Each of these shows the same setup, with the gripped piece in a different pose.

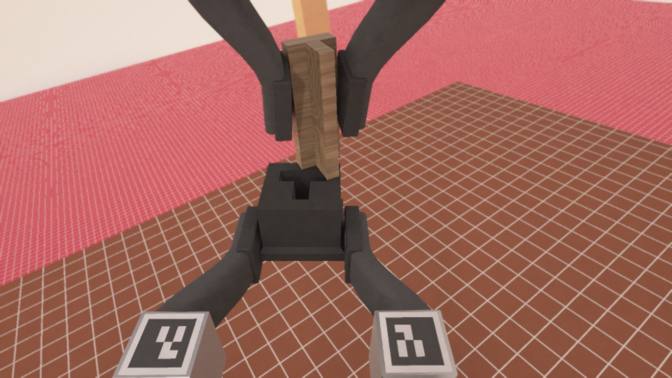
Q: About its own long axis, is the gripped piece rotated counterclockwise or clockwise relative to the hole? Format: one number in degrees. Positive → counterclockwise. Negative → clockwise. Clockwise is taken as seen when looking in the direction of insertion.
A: 25.8
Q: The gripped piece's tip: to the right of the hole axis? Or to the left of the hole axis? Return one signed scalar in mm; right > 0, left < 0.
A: 8.1
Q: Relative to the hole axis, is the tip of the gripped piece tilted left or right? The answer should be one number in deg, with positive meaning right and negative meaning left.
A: 2.7
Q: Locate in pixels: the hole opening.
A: (301, 184)
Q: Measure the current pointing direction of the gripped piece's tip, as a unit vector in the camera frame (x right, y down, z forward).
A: [0.04, 0.77, 0.64]
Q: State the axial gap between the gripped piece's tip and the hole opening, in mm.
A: 0.5

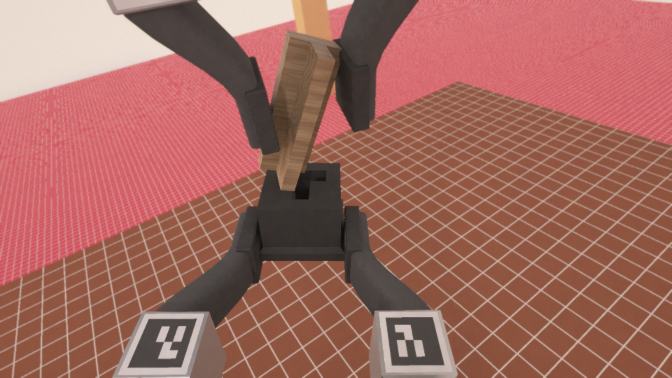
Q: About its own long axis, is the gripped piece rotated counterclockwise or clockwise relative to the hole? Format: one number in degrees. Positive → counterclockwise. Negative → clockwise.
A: 15.4
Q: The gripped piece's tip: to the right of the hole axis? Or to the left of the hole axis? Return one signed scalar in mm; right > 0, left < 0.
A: -5.8
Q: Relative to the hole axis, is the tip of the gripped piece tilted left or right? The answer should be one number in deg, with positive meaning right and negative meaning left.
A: -17.0
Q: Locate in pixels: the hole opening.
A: (301, 184)
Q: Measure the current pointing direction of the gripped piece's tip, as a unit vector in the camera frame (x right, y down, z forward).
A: [-0.30, 0.75, 0.59]
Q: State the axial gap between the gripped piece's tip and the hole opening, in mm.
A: 4.3

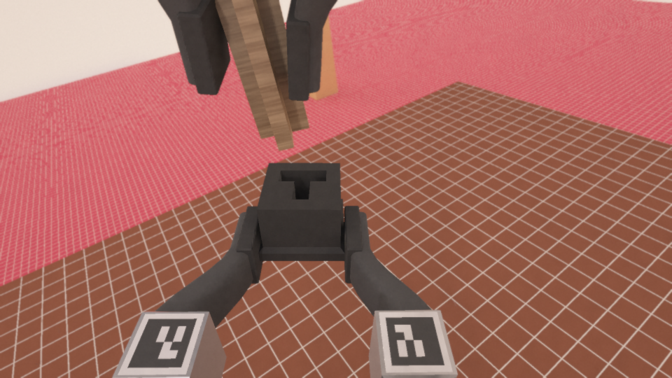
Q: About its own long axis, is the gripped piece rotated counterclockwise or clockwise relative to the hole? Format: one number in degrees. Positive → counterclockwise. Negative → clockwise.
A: 8.4
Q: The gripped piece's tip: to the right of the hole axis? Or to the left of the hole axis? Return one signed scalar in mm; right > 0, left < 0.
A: -4.1
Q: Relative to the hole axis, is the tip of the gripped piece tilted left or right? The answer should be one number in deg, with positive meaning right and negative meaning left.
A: 10.0
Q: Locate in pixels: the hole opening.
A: (301, 184)
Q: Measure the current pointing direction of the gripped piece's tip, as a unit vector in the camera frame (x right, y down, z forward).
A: [0.17, 0.78, 0.60]
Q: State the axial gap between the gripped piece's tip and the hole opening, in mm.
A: 19.2
